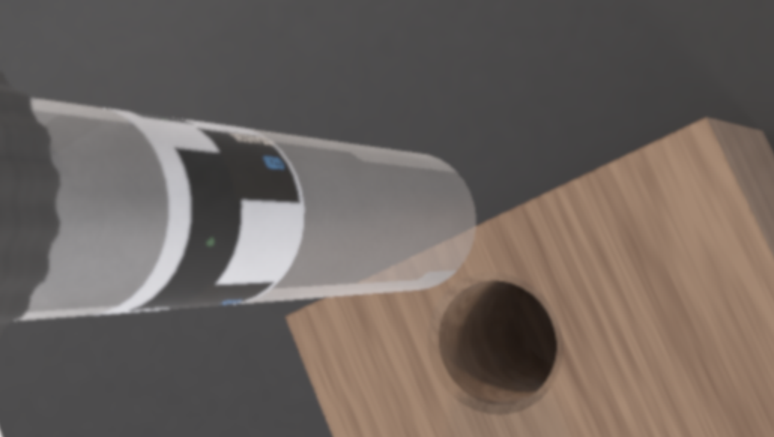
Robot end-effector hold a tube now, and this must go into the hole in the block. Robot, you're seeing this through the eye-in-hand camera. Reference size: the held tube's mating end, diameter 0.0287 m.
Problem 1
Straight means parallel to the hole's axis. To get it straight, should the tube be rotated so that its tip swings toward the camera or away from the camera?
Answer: Away from the camera
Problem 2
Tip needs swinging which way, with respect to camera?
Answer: Away from the camera.
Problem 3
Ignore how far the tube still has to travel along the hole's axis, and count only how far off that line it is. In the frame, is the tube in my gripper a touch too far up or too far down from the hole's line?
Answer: up
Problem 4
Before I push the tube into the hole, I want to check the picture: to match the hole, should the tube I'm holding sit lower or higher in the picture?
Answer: lower
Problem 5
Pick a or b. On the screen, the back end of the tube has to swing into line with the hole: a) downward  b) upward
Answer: a
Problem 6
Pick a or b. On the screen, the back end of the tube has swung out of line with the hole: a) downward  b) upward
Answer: b
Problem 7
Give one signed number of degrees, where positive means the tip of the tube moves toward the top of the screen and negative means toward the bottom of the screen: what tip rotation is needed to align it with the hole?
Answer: 3
